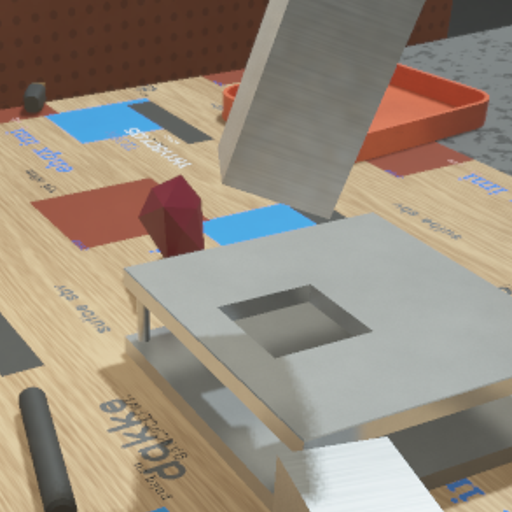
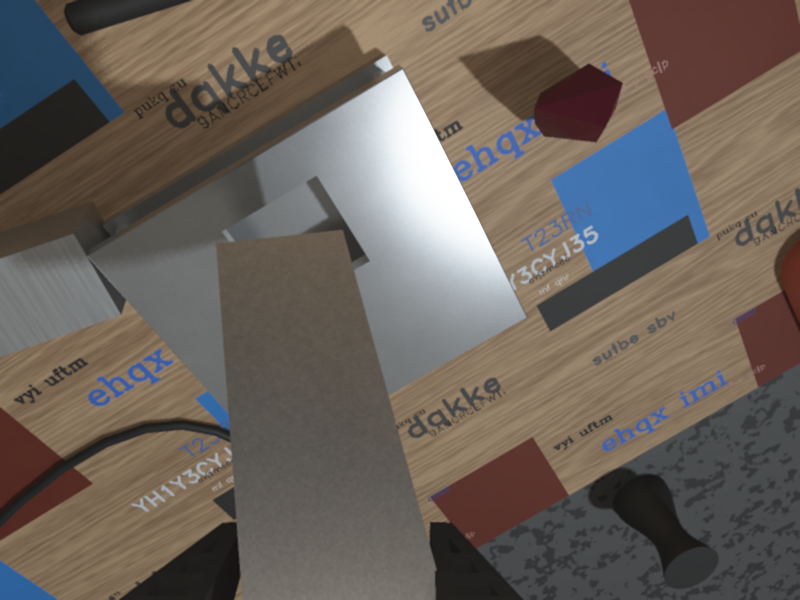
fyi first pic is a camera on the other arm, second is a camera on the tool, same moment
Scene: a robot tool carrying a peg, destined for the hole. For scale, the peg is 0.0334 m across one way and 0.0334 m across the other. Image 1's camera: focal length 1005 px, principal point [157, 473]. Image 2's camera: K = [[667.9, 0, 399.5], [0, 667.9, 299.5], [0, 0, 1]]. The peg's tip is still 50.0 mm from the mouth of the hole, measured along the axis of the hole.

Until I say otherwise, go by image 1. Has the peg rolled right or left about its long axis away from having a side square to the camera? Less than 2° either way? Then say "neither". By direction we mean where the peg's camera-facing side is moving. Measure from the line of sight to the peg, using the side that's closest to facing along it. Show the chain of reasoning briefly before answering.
Across its tip, its midline runs from [219, 165] to [322, 198]
Square to the camera, that would run from [220, 161] to [322, 202]
So it's rolled about 12° right
Final answer: right

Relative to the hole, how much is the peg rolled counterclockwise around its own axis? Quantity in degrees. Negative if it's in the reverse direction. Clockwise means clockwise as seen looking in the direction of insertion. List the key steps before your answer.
Across its tip, its midline runs from [219, 165] to [322, 198]
Matched to the hole, that would run from [226, 175] to [314, 188]
So it's rolled about 27° clockwise
Final answer: -27

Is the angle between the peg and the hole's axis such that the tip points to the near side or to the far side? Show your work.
If it were straight, the peg would be seen about 69° from end-on
It's seen about 74° from end-on
Its rear end leans 74 - 69 = 5° to the far side, so its tip points to the near side
Final answer: near side

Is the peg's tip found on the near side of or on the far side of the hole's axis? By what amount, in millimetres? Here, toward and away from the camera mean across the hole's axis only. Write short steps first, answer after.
Image 1: tip at [271, 182], hole at [293, 319]
Image 2: tip at [284, 281], hole at [298, 246]
Let g be the gap along the axis, d the offset away from image 1's camera, and s the offset to the right in image 1
s ≈ -10.2 mm
In image 1 it looks 40.1 mm out along the axis: 0.88 g + 0.48 d + 0.01 s = 40.1
In image 2 it looks -5.6 mm across the axis (right is positive): 0.98 d - 0.2 s = -5.6
Solving: g = 49.9 mm, d = -7.8 mm
Final answer: near side, 7.8 mm

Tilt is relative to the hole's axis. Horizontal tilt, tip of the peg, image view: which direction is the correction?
Right

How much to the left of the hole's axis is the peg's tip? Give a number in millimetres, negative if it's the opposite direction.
10.2

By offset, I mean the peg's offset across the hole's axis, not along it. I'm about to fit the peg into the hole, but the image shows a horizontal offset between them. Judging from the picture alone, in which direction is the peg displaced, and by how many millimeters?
Left, 10.2 mm.
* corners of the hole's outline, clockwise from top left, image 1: [217, 307], [310, 284], [373, 331], [274, 358]
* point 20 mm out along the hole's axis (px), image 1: [298, 264]
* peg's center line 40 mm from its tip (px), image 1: [324, 48]
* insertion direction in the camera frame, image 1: [0.01, 0.79, 0.61]
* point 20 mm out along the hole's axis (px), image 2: [302, 270]
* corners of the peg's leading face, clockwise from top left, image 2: [215, 243], [342, 229], [343, 314], [231, 328]
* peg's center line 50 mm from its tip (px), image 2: [309, 429]
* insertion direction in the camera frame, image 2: [-0.20, -0.46, 0.87]
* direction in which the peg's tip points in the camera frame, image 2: [-0.23, -0.71, 0.67]
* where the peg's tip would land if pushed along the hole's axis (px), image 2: [276, 219]
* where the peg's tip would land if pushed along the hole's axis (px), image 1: [262, 328]

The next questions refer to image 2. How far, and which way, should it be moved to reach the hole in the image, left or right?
5.9 mm right

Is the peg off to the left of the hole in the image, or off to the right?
It's off to the left.
